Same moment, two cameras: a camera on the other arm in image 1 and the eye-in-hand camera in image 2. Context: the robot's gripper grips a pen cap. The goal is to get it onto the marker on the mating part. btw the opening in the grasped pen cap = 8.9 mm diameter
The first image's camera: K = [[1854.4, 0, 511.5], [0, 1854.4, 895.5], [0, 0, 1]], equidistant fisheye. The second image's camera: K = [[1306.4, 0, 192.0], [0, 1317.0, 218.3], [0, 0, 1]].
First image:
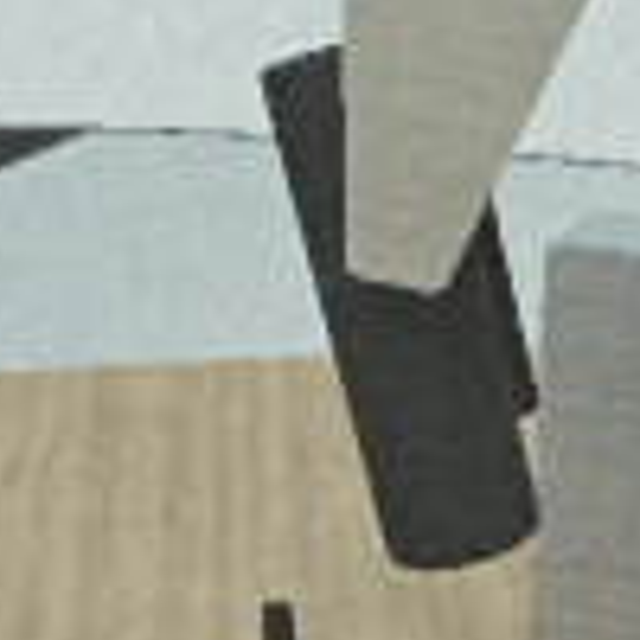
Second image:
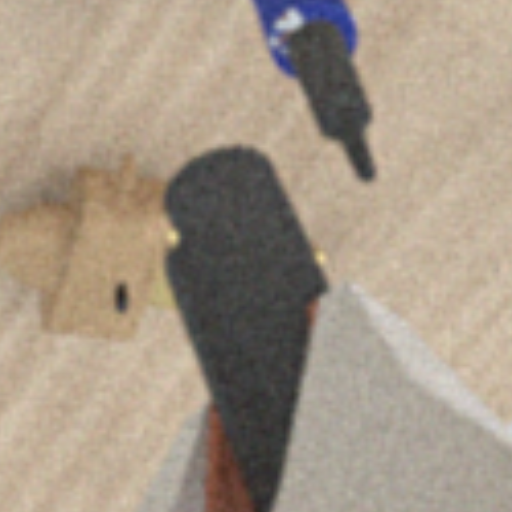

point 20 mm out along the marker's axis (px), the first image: (270, 359)
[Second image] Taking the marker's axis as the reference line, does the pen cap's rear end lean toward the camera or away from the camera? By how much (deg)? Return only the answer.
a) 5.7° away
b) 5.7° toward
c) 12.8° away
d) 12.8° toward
c
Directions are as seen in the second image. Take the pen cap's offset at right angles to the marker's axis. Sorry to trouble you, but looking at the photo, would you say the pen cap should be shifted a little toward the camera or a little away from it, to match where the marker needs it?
away
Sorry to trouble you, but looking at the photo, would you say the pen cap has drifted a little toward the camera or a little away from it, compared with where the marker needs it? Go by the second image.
toward
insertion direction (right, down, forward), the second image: [-0.14, -0.62, 0.77]
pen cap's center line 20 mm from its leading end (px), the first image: (405, 304)
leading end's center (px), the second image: (218, 186)
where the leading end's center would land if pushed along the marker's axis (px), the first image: (464, 557)
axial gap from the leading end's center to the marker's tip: 1.7 mm
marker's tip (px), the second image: (367, 175)
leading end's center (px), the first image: (464, 538)
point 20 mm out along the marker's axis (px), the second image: (415, 296)
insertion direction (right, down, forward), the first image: [-0.03, 0.82, 0.58]
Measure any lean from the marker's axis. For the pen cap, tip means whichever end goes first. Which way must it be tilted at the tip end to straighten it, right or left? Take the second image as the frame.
right
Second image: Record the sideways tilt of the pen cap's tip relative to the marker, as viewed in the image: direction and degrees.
Left, 6.1°
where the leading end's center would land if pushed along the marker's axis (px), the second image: (216, 176)
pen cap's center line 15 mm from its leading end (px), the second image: (264, 293)
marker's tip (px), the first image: (277, 607)
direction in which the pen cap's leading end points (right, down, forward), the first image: [0.21, 0.82, 0.54]
